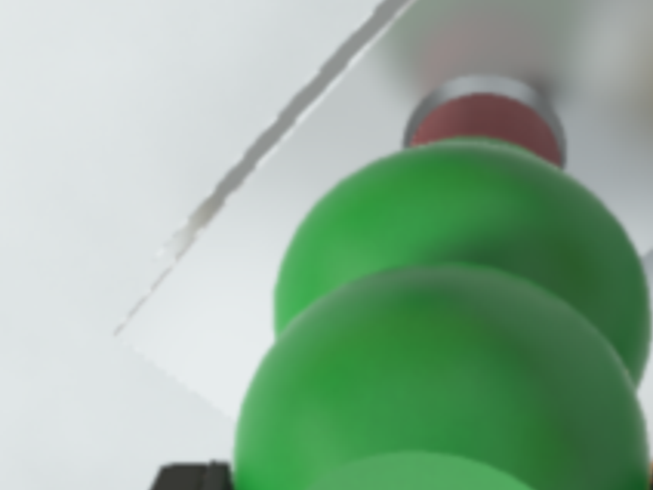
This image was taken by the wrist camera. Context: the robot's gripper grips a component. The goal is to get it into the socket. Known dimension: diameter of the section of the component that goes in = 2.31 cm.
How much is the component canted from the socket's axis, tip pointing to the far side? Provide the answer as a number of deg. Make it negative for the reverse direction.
2
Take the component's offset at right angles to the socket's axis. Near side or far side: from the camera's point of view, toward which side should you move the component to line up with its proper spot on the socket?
Far side
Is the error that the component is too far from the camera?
No
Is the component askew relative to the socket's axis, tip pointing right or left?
Right
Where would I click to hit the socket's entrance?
(484, 152)
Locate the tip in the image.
(485, 161)
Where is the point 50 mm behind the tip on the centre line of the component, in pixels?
(460, 332)
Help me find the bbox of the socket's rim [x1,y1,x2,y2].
[401, 75, 566, 224]
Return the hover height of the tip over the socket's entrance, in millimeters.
7 mm
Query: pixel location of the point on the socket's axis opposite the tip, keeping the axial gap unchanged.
(483, 170)
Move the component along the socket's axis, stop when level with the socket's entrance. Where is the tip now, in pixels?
(486, 142)
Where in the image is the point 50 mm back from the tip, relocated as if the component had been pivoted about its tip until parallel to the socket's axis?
(476, 346)
